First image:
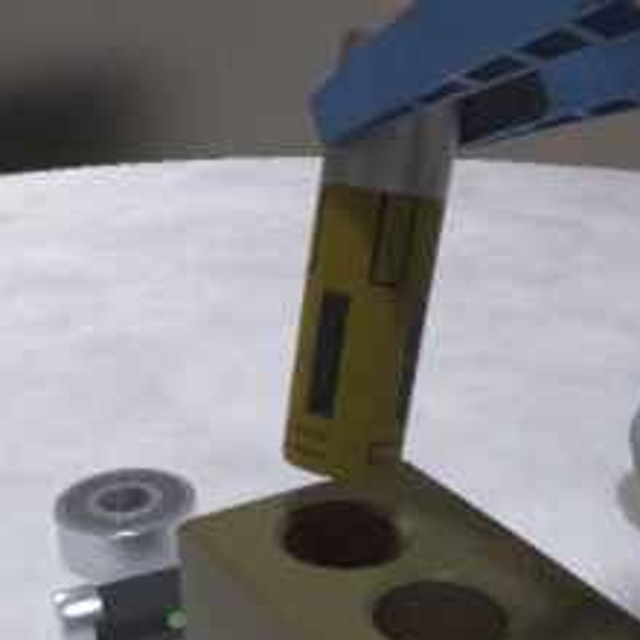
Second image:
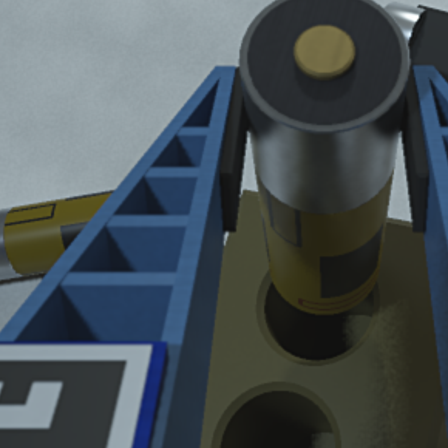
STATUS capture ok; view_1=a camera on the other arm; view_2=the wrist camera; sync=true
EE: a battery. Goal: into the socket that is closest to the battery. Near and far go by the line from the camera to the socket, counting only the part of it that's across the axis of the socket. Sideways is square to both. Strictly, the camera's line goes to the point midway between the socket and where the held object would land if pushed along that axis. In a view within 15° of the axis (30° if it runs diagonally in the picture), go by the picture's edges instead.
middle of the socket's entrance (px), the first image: (344, 533)
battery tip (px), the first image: (340, 462)
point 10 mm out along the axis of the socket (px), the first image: (345, 475)
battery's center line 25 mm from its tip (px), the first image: (364, 305)
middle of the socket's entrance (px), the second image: (317, 302)
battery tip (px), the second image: (324, 261)
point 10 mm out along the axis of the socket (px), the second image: (305, 284)
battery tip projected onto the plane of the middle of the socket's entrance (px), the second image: (335, 279)
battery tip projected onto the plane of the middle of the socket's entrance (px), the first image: (338, 517)
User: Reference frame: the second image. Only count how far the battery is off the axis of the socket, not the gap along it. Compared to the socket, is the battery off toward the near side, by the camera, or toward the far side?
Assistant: Toward the far side, 1.7 mm.
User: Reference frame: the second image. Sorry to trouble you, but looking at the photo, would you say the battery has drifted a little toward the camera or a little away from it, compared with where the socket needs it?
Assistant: away
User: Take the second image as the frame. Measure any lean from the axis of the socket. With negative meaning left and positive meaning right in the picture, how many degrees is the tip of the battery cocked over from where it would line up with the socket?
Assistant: -9°
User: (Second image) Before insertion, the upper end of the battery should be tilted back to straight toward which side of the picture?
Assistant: Left
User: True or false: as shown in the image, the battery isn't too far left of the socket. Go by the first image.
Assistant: False
